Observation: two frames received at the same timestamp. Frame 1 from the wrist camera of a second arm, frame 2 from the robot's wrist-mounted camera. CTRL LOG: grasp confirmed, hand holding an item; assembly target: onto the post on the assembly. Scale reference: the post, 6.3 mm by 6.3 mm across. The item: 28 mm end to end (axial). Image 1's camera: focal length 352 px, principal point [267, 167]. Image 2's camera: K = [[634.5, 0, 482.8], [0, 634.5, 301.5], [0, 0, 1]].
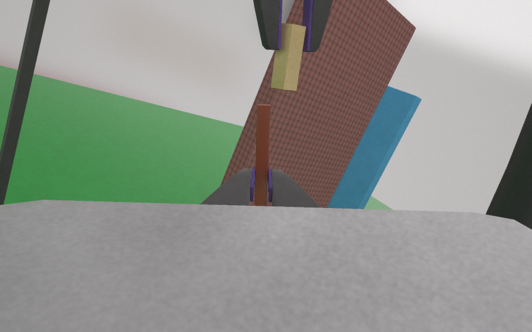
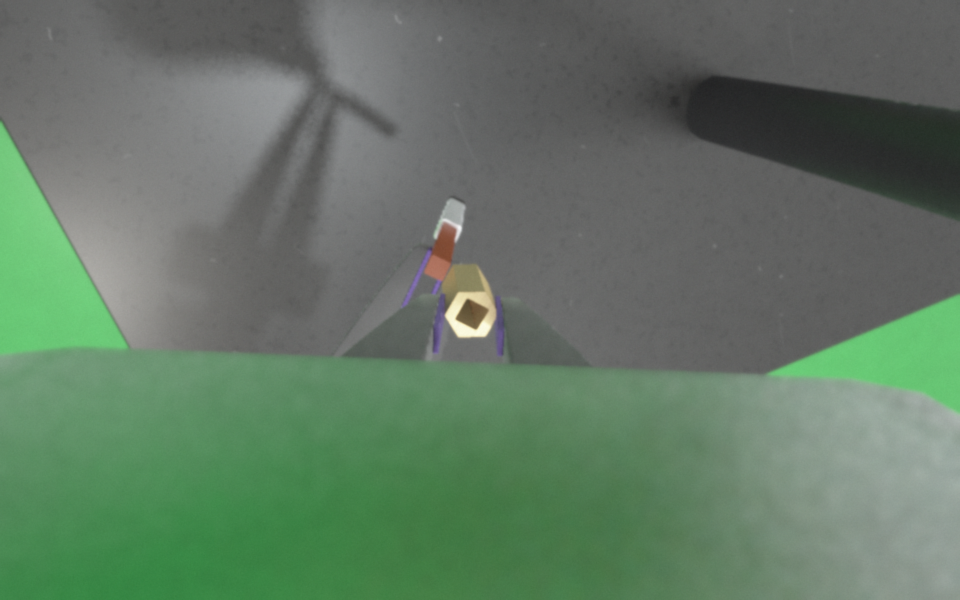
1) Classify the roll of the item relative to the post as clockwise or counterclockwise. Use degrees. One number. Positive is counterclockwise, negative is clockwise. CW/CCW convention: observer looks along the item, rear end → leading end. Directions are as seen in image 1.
-4

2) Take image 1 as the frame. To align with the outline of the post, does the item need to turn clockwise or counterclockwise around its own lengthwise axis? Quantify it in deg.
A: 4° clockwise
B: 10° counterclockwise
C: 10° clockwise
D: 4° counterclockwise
D

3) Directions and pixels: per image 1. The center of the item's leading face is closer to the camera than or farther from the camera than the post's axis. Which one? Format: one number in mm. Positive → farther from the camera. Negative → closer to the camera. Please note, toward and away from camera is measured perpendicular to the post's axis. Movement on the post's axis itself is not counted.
1

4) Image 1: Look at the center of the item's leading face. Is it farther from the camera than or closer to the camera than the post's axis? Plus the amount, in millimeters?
Farther, 1 mm

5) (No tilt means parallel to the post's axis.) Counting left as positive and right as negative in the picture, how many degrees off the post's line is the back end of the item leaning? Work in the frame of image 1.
-5°
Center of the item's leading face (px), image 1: [283, 89]
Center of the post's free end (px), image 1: [263, 104]
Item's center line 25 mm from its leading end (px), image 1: [291, 32]
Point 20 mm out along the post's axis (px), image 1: [265, 60]
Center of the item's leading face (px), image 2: [464, 283]
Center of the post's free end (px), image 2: [437, 268]
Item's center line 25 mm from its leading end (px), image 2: [471, 310]
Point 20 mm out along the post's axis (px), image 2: [433, 283]
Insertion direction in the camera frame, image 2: [-0.01, -0.27, 0.96]
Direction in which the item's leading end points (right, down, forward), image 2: [-0.09, -0.31, 0.95]
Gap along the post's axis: 7 mm
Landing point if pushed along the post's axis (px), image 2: [465, 277]
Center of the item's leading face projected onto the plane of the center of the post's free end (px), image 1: [282, 105]

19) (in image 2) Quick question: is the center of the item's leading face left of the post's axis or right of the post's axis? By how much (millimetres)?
Right, 9 mm

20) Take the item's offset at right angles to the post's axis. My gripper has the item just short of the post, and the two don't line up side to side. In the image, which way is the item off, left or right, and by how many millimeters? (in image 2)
Right, 9 mm

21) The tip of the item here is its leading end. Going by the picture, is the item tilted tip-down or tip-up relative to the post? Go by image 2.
tip-up

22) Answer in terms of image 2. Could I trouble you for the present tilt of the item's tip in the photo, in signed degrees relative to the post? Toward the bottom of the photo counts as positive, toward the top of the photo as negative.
-3°

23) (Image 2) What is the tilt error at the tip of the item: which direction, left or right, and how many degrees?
Left, 5°

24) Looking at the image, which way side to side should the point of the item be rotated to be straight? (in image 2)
Right

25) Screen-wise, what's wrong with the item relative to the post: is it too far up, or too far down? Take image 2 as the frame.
It's too far down on the screen.

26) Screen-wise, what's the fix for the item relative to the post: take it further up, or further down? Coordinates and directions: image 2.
Take it further up on the screen.
